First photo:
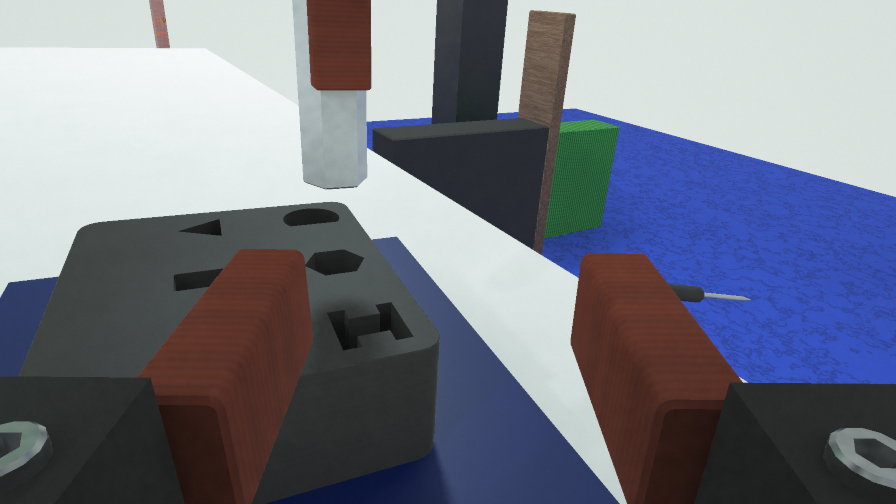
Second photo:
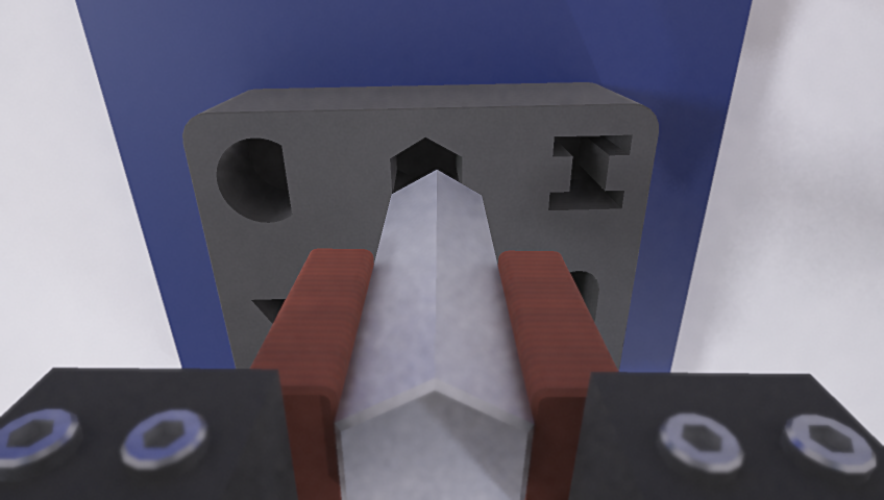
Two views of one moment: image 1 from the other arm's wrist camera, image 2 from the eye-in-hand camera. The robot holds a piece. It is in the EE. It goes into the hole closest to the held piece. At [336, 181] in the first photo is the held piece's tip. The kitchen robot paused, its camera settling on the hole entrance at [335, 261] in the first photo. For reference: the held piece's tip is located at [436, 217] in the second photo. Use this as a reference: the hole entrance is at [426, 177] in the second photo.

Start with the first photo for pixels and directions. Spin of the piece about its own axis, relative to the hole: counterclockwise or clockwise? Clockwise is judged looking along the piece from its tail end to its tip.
Clockwise
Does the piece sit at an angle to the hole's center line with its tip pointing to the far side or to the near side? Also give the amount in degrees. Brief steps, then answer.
Tip at [336, 181]
20 mm back along its center line: [333, 112]
If it were straight, that would be at [333, 112]
The difference has a component of 0.4 px to the far side
At about 0.72 px/mm, that's 0.4 / 0.72 = 0.6 mm
Its tail end leans asin(0.6 / 20) = 2° that way, so its tip points to the near side
=> Near side, 2 degrees
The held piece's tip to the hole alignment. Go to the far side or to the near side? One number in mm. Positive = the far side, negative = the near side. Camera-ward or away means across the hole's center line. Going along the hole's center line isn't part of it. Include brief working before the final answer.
The first photo: tip at [336, 181], hole at [335, 261]
The second photo: tip at [436, 217], hole at [426, 177]
Let g be the gap along the axis, d the offset away from the first photo's camera, and s the offset to the right in the first photo
s ≈ 1.1 mm
In the first photo it looks 23.7 mm out along the axis: 0.9 g + 0.44 d = 23.7
In the second photo it looks 1.7 mm across the axis (right is positive): -0.98 d + 0.2 s = 1.7
Solving: g = 27.1 mm, d = -1.5 mm
=> 1.5
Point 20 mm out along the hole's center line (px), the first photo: [333, 202]
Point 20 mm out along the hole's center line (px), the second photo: [427, 208]
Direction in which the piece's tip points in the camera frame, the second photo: [-0.01, -0.43, 0.90]
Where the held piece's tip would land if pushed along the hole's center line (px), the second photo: [433, 174]
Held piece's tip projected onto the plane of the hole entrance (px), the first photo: [338, 263]
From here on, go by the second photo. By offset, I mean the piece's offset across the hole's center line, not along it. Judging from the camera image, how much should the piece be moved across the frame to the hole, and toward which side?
1.7 mm toward the left
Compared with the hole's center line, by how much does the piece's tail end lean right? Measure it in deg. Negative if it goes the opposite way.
-1
